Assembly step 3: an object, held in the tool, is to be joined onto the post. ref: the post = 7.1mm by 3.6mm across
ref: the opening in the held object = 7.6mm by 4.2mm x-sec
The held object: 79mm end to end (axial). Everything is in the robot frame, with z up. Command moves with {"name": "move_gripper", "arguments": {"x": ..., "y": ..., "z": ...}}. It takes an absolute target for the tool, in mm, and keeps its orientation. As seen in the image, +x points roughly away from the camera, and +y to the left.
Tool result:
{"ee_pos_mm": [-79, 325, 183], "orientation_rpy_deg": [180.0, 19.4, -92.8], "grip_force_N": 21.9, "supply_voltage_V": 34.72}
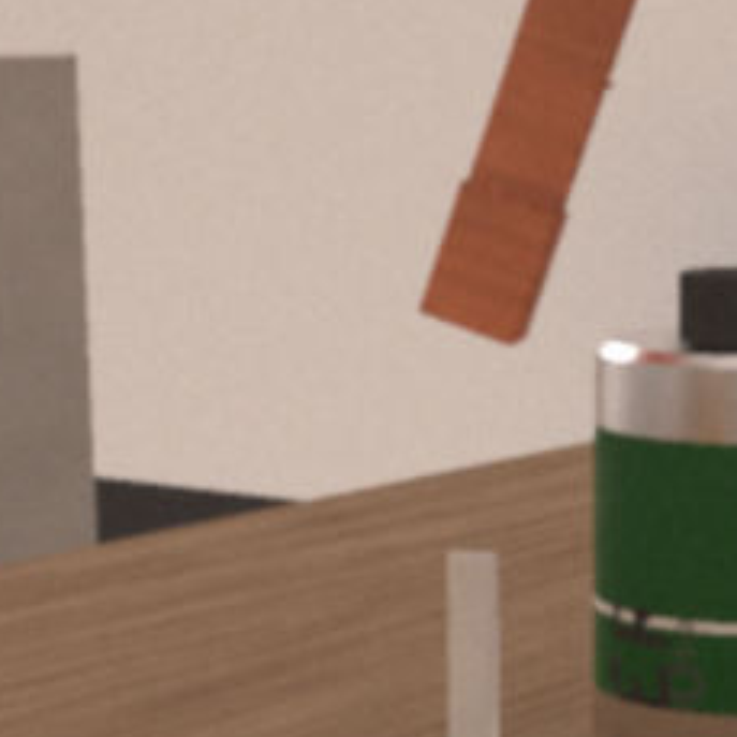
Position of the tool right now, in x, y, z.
[-79, 325, 183]
